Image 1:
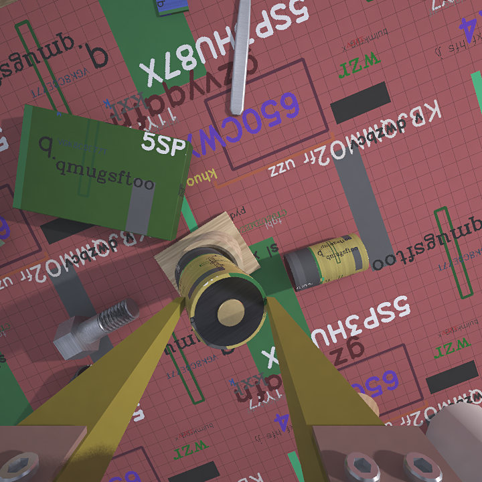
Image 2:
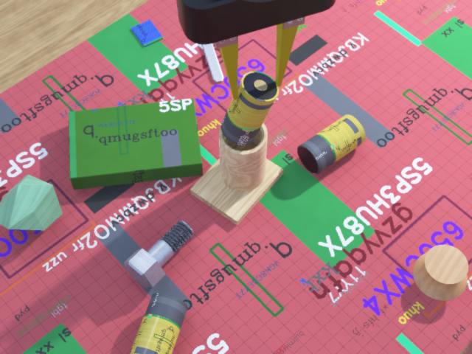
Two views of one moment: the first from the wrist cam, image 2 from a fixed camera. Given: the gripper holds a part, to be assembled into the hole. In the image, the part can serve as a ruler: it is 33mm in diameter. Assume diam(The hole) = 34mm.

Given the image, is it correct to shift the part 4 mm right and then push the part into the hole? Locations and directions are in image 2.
No. Swing the part's tail end 17 deg left and 4 deg towards the camera, pivoting on its leading end. Then make that move, and push it straight in.

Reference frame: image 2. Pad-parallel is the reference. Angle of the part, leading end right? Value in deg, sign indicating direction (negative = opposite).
-19

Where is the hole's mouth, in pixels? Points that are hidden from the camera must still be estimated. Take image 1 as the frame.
(209, 274)

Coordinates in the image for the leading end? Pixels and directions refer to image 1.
(202, 273)

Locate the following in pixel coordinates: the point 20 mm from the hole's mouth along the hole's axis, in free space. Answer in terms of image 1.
(206, 282)

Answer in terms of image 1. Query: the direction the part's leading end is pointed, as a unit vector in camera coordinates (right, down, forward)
[-0.32, -0.15, 0.93]

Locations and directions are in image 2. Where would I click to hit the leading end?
(238, 130)

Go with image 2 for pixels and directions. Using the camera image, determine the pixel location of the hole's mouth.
(243, 134)

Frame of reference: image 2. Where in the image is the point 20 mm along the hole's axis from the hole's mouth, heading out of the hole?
(243, 120)

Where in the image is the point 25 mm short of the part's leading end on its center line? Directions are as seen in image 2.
(247, 113)

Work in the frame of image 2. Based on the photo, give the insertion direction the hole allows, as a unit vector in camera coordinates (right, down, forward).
[0.00, 0.53, 0.85]

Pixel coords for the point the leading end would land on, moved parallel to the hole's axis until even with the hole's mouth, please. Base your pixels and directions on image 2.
(238, 133)

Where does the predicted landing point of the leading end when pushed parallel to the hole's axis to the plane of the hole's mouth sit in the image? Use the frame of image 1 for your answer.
(203, 271)

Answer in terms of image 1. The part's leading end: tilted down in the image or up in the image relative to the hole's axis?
up
